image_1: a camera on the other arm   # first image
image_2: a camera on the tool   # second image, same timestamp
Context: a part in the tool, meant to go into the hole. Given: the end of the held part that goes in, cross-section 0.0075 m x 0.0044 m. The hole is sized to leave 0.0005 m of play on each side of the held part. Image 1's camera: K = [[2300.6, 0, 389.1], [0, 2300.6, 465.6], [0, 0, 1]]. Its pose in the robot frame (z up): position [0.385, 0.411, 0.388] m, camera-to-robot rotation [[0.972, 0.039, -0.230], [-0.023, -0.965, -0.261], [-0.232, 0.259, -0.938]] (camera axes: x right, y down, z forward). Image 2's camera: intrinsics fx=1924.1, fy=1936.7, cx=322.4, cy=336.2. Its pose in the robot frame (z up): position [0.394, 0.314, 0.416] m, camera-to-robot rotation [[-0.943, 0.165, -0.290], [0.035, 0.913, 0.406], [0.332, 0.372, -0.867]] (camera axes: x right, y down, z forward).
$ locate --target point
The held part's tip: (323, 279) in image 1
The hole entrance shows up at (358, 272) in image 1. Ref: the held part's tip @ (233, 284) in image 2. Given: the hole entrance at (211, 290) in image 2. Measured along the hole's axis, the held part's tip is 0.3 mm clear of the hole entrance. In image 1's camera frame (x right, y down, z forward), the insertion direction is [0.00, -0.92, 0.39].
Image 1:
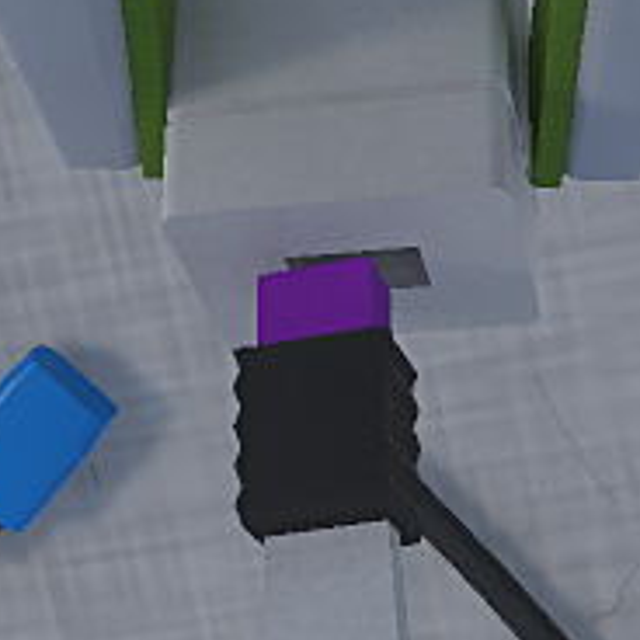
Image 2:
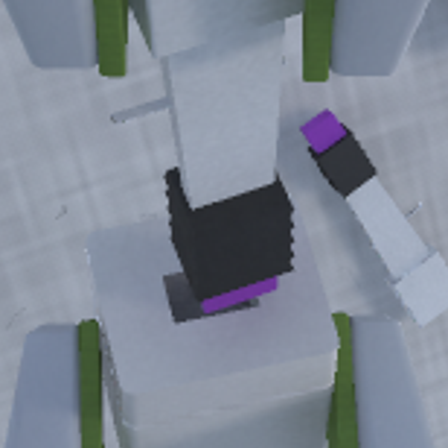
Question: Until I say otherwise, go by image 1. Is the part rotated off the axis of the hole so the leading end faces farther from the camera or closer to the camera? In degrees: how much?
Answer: closer, 1°

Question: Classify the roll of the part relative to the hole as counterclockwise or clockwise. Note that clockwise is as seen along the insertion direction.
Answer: counterclockwise

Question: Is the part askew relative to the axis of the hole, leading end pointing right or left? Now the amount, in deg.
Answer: left, 2°

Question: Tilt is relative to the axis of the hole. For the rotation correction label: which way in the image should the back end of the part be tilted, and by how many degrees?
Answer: Left, 2°

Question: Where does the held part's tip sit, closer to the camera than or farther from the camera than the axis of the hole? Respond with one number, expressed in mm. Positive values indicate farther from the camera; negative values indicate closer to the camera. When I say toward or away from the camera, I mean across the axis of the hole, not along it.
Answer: 0

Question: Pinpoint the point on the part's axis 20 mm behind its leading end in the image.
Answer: (333, 577)

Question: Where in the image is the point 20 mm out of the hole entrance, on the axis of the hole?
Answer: (357, 568)

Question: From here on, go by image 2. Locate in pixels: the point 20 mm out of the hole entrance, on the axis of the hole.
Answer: (211, 177)

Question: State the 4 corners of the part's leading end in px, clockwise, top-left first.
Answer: (189, 278), (261, 254), (277, 290), (205, 315)

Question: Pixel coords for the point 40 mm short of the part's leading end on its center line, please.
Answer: (219, 25)

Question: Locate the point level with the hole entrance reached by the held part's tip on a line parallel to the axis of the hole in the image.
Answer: (233, 286)

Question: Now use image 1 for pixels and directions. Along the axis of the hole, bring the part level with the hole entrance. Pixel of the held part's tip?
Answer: (323, 275)
